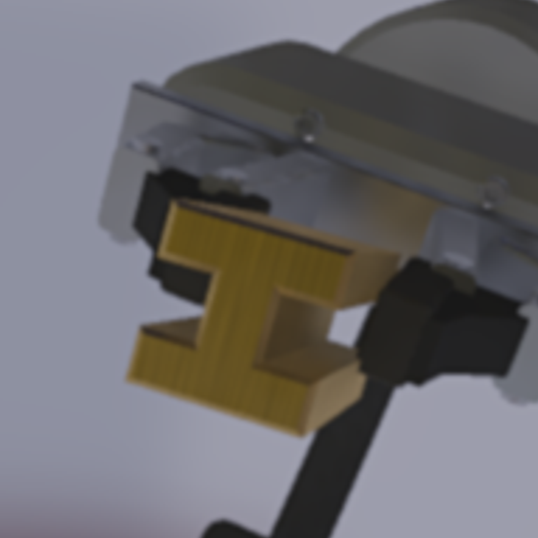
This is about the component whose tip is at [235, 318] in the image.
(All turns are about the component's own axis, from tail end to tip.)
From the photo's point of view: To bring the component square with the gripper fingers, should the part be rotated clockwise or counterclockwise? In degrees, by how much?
Clockwise, 5°
